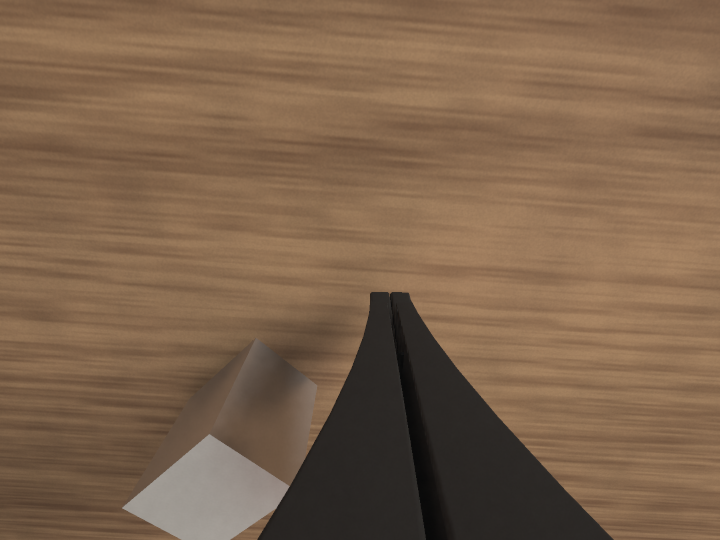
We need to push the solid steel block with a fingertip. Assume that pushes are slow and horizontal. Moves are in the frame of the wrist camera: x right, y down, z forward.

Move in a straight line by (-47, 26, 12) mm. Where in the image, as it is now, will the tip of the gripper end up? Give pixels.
(263, 381)

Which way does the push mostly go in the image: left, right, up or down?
left

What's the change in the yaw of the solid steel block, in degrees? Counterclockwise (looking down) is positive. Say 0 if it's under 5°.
6

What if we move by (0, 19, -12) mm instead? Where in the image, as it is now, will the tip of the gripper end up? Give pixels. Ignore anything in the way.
(391, 383)
